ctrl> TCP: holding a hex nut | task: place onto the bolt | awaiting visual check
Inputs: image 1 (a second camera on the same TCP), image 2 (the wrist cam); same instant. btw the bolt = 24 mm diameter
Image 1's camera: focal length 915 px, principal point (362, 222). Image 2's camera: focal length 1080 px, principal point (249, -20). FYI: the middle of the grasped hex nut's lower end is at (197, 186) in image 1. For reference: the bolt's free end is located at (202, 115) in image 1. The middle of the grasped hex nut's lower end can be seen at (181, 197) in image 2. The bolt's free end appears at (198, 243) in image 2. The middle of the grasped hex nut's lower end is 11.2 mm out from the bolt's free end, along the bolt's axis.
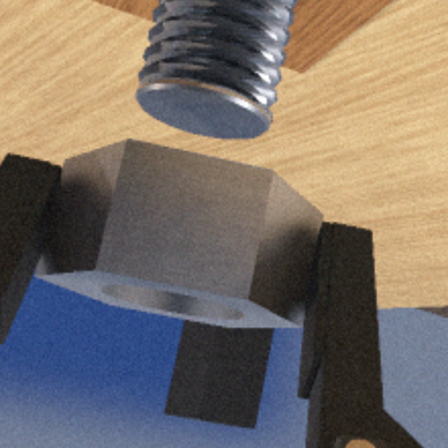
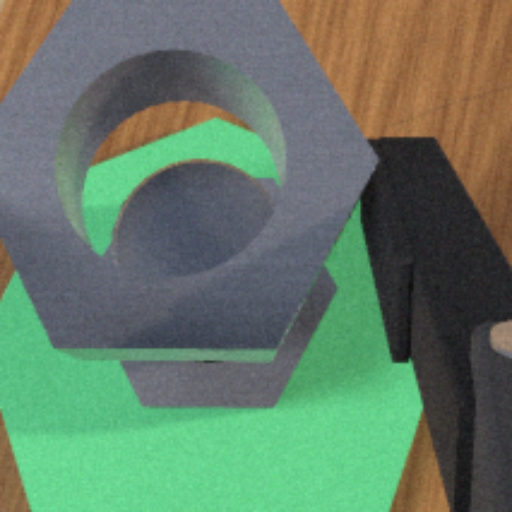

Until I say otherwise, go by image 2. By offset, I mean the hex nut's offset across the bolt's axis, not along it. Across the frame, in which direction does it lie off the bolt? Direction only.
left

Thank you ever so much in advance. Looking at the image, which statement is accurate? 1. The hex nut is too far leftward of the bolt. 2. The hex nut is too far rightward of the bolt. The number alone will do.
1

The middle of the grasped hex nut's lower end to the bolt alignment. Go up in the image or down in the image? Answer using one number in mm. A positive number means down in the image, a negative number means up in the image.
4

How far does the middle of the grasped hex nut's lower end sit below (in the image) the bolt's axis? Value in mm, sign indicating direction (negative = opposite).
-4
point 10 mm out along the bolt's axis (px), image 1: (190, 171)
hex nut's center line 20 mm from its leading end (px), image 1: (172, 300)
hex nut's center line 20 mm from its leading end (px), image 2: (171, 159)
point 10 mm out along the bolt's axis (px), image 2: (194, 230)
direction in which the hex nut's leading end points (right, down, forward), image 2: [0.00, 0.38, 0.92]
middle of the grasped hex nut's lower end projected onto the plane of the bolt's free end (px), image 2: (186, 213)
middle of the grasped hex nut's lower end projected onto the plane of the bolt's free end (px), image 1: (211, 125)

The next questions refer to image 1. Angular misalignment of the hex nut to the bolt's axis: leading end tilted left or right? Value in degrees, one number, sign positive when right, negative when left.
0.0

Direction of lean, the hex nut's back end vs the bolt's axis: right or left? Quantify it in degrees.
0.0 deg

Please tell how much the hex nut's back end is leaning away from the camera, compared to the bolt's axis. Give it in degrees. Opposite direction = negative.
0.0

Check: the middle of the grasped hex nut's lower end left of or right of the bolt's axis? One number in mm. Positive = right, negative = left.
2

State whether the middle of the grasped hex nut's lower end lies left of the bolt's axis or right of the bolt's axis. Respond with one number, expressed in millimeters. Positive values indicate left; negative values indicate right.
-2
